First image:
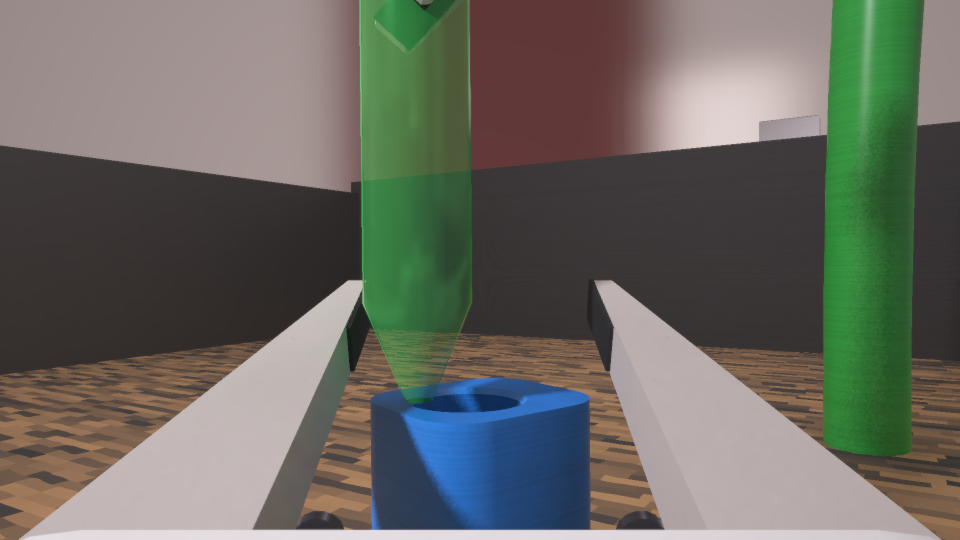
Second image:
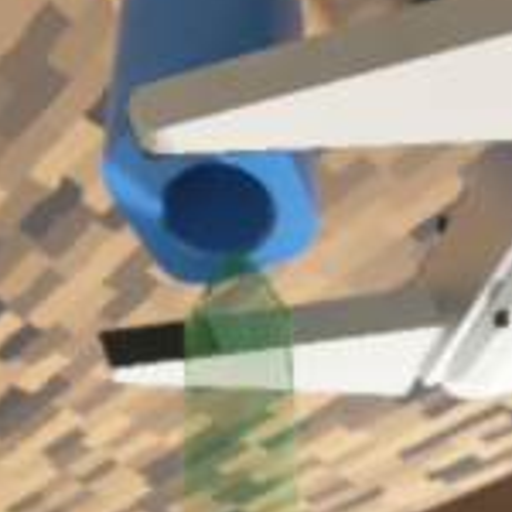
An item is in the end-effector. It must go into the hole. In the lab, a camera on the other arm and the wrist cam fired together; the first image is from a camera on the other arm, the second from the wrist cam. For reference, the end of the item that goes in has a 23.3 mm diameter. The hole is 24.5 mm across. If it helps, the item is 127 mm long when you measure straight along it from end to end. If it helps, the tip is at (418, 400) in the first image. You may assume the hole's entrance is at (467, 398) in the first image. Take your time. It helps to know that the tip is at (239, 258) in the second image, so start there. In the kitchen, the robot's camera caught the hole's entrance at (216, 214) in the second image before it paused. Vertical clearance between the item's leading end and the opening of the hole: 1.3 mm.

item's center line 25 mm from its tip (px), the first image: (417, 283)
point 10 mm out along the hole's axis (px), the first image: (466, 354)
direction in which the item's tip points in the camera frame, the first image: [0.01, 1.00, 0.01]
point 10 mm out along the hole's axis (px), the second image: (216, 246)
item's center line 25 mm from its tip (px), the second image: (239, 340)
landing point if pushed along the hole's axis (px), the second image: (239, 254)
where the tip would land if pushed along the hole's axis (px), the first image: (419, 406)

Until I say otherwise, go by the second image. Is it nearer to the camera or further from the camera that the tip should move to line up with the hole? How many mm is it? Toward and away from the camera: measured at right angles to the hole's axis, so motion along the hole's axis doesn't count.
nearer, 12 mm

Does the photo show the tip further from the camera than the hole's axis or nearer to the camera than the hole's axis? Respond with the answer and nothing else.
further

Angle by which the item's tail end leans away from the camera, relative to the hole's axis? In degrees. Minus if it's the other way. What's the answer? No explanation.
0

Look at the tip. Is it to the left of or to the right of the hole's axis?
right

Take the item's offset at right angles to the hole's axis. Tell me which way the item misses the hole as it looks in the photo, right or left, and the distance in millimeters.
Right, 5 millimeters
